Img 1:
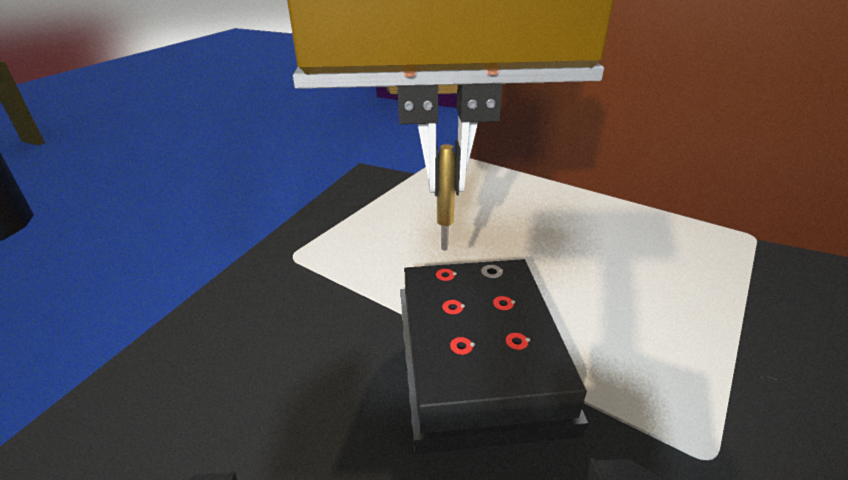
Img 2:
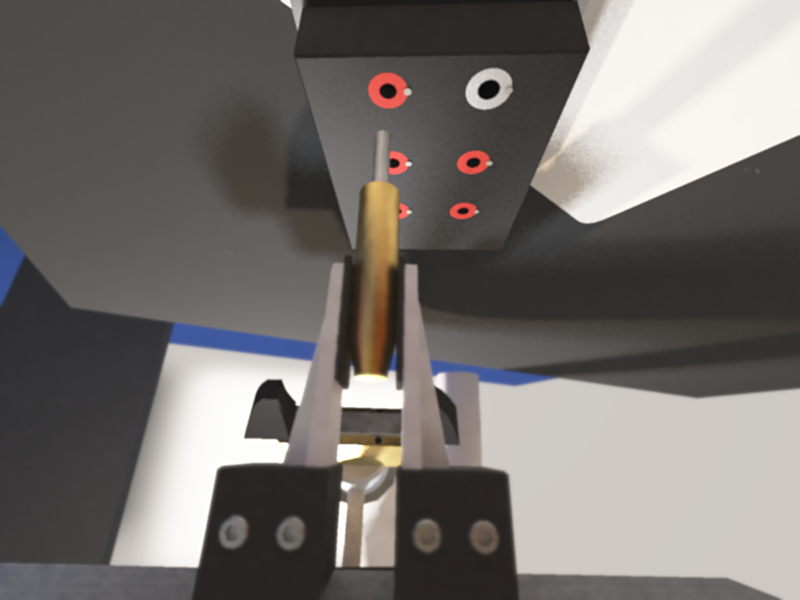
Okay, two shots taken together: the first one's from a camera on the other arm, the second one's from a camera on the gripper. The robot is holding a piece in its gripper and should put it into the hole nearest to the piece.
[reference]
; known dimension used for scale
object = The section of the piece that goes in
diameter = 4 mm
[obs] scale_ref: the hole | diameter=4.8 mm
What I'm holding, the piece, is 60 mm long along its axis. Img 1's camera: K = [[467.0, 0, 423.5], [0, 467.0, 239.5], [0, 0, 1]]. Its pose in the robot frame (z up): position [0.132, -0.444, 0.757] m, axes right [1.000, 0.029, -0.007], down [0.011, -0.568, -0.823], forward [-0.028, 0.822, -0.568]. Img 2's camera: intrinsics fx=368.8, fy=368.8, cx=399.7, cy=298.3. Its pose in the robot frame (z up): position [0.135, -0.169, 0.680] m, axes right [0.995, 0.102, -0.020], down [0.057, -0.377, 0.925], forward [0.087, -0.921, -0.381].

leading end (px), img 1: (444, 249)
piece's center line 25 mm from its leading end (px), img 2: (378, 220)
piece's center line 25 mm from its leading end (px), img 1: (445, 209)
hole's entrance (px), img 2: (388, 91)
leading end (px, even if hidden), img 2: (382, 135)
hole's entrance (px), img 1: (445, 274)
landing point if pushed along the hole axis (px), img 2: (385, 87)
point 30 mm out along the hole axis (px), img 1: (446, 230)
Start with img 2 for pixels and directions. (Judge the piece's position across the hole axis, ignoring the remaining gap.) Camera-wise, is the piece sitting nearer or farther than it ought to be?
nearer
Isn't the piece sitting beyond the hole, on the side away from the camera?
No
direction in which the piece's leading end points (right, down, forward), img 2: [0.02, -0.92, 0.38]
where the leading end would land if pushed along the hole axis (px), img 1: (443, 273)
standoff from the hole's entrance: 16.8 mm
